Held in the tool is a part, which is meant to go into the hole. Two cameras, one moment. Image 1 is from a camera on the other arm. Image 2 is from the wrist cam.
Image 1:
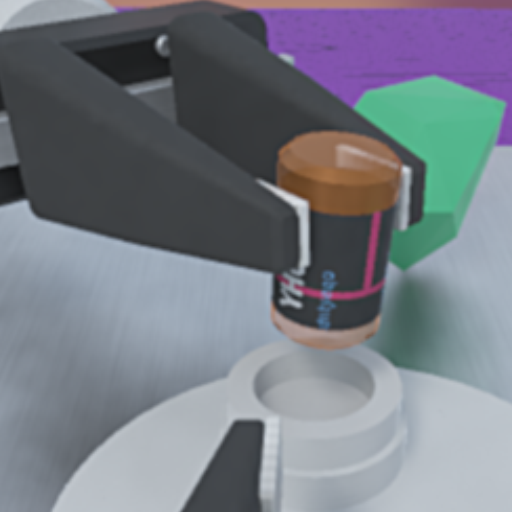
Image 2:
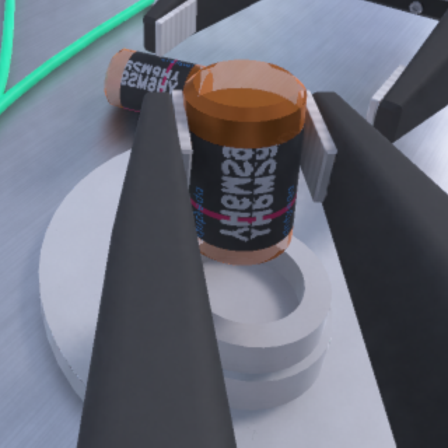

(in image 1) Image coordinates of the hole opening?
[314, 383]

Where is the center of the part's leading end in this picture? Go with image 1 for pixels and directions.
[324, 324]

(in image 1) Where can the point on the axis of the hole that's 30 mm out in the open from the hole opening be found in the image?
[314, 268]

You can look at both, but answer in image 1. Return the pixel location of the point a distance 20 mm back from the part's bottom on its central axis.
[332, 243]

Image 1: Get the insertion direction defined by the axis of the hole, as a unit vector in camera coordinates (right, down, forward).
[-0.01, 0.77, 0.64]

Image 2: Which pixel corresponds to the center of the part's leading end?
[236, 234]

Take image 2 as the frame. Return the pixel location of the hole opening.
[244, 275]

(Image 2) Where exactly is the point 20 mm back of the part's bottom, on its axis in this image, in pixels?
[240, 163]

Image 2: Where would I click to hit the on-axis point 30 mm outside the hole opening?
[259, 180]

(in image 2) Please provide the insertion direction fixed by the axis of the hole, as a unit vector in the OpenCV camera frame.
[0.00, 0.84, 0.54]

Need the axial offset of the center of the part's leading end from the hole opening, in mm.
14.5

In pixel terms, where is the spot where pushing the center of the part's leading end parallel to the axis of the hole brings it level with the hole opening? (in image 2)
[230, 278]

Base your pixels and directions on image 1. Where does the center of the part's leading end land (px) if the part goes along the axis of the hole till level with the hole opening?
[323, 377]

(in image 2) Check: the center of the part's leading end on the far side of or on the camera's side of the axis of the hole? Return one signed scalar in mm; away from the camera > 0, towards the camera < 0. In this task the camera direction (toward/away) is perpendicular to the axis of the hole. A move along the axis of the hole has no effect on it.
-1.6

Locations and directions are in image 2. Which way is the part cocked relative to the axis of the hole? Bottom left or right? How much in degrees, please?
4° right

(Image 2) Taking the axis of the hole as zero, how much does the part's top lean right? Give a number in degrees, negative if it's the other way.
-4
